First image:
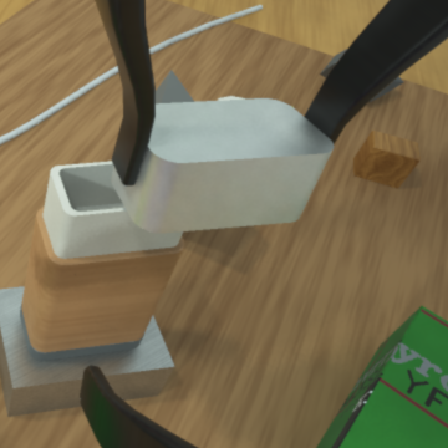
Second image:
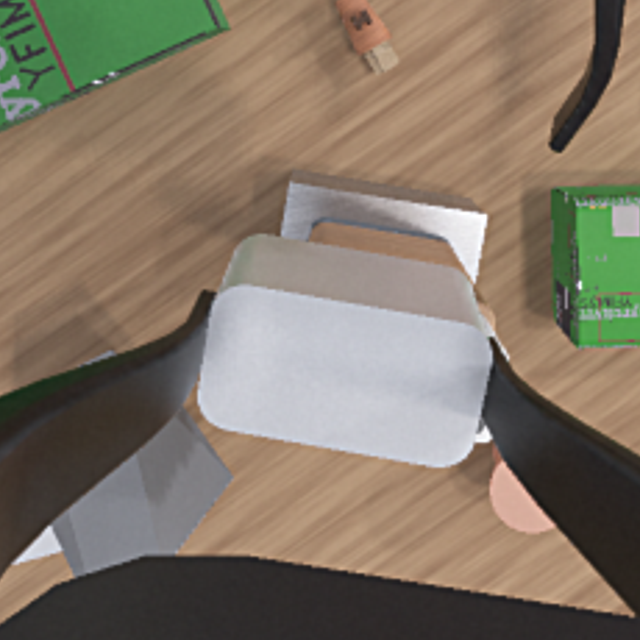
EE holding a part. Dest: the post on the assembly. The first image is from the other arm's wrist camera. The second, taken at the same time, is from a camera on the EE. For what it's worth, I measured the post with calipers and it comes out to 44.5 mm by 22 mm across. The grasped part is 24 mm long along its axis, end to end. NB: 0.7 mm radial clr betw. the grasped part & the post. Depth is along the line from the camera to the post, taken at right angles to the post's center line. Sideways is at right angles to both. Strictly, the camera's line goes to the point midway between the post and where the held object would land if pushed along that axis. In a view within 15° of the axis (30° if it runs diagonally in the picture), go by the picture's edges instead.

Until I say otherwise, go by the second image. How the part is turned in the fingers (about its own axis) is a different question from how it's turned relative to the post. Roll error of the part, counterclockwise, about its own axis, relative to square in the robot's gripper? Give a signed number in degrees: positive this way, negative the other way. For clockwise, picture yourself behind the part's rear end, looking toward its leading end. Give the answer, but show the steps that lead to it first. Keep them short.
Across its leading end, its midline runs from (227, 291) to (465, 333)
Square in the fingers, that would run from (227, 291) to (465, 333)
So it's rolled about 0°
Answer: 0
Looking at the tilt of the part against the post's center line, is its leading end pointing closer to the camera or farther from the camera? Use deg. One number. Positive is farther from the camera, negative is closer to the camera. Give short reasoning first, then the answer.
If it were straight, the part would be seen about 20° from end-on
It's seen about 27° from end-on
Its rear end leans 27 - 20 = 7° farther from the camera, so its leading end points closer to the camera
Answer: -7
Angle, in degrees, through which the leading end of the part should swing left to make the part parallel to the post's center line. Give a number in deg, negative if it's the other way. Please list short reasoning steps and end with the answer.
Leading end at (346, 312)
20 mm back along its center line: (343, 364)
If it were straight, that would be at (349, 351)
The difference has a component of 7.9 px left
At about 5.42 px/mm, that's 7.9 / 5.42 = 1.5 mm
Its rear end leans asin(1.5 / 20) = 4° that way, so its leading end points right
Answer: 4
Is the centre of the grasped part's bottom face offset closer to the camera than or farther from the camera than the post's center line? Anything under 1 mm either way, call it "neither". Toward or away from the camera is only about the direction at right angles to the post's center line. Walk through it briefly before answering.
The second image: leading end at (346, 312), post at (405, 381)
The first image: leading end at (202, 195), post at (122, 184)
Let g be the gap along the axis, d the offset away from the second image's camera, and s the offset to the right in the second image
s ≈ -10.1 mm
In the second image it looks -15.6 mm out along the axis: 0.42 g + 0.91 d + 0.06 s = -15.6
In the first image it looks 3.5 mm out along the axis: 0.72 g + 0.44 d - 0.54 s = 3.5
Solving: g = 10.2 mm, d = -21.2 mm
Answer: Closer
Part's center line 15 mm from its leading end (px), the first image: (217, 155)
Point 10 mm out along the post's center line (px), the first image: (129, 162)
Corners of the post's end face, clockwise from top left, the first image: (48, 166), (173, 155), (201, 203), (65, 216)
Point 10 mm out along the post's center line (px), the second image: (410, 402)
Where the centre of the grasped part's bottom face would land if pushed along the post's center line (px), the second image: (344, 296)
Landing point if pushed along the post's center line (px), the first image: (192, 218)
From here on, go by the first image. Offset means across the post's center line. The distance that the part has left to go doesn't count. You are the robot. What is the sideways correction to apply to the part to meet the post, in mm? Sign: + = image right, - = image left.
-23.3 mm
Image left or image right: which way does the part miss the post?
Image right
